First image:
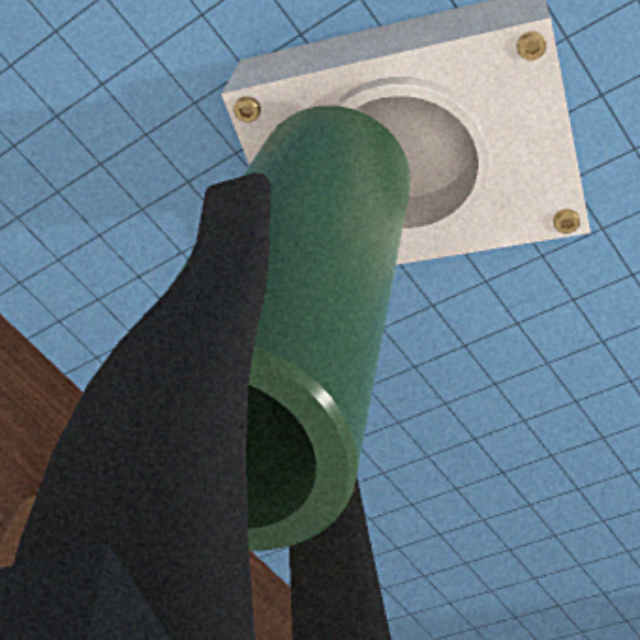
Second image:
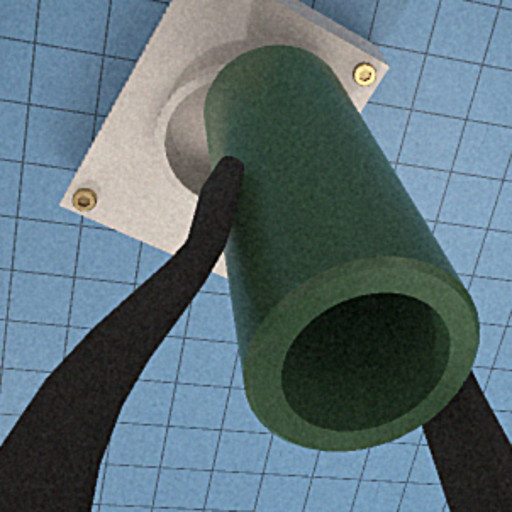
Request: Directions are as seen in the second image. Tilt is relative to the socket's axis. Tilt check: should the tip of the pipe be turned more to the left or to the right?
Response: right
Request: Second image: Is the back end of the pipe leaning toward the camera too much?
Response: No
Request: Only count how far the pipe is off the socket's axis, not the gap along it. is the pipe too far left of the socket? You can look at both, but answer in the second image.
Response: no
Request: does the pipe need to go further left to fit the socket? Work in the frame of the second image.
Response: yes
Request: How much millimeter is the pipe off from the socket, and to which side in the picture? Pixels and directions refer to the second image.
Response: 11.6 mm to the right
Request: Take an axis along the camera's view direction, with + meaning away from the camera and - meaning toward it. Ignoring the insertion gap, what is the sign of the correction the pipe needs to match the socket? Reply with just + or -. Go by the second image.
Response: +
